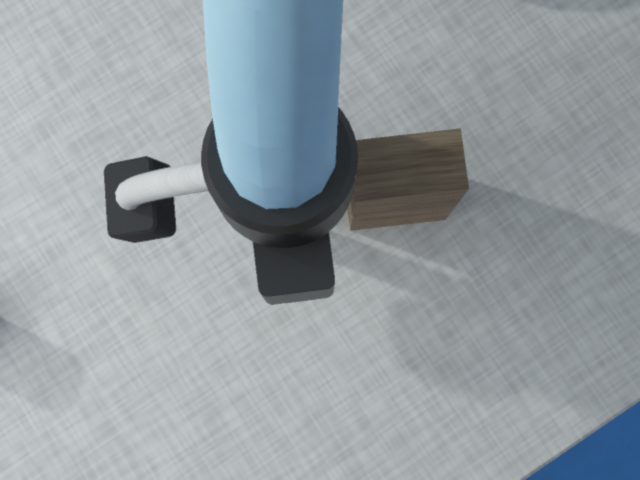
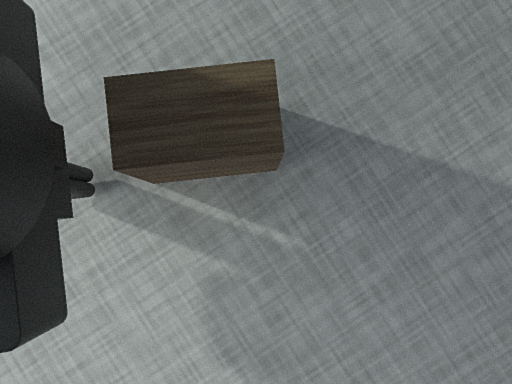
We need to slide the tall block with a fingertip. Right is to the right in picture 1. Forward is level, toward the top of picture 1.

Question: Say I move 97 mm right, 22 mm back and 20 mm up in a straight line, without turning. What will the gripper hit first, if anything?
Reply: The tall block
